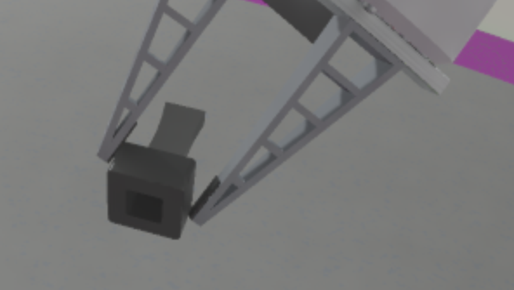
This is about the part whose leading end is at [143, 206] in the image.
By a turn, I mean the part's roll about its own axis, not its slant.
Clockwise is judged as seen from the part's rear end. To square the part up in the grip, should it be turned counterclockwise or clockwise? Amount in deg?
counterclockwise, 30 degrees
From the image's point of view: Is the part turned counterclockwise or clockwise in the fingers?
counterclockwise
